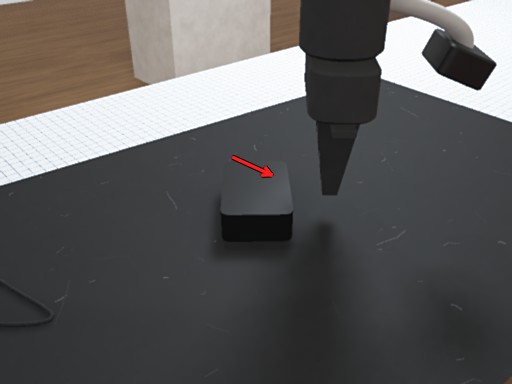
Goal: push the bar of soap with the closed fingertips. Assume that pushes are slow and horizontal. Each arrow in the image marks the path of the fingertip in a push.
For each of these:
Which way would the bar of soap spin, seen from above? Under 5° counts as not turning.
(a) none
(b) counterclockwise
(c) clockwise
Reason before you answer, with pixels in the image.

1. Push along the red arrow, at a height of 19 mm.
Center of mass: (256, 198)
Path: (233, 157) to (271, 174)
Looking along the push, its line passes 35 mm left of the center of mass.
Pushing on the left turns it clockwise.
Answer: c
